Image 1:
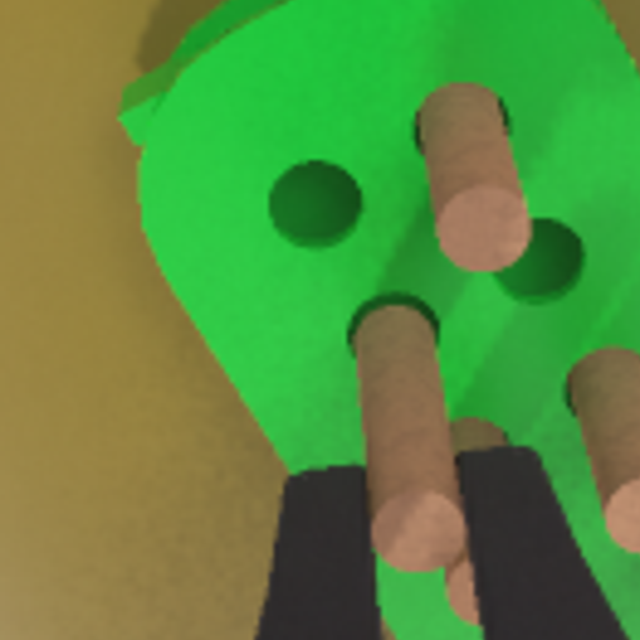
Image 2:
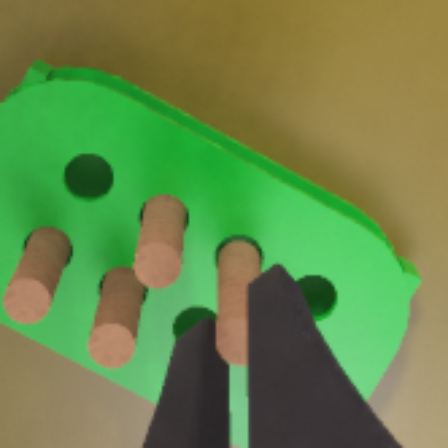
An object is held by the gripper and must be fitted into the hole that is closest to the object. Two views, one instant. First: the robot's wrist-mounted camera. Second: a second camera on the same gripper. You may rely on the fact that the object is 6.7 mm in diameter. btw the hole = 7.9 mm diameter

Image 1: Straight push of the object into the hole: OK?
Yes. It's lined up and straight, so slide it straight in.

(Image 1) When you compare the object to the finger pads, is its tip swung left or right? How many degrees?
0.0 degrees
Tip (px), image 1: (394, 341)
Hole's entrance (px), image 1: (393, 334)
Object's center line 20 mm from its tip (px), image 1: (408, 449)
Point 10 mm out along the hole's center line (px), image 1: (399, 384)
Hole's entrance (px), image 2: (238, 258)
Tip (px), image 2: (239, 261)
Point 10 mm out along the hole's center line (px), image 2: (240, 279)
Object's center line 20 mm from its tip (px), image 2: (240, 306)
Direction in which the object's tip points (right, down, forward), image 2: [0.00, -0.16, 0.99]
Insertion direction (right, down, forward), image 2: [-0.01, -0.16, 0.99]
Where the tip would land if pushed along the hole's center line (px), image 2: (238, 258)
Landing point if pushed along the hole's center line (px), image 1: (393, 334)

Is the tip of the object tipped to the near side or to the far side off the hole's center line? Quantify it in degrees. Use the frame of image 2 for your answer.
0.2 degrees to the far side

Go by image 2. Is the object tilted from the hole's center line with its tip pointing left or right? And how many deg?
0.5 degrees right
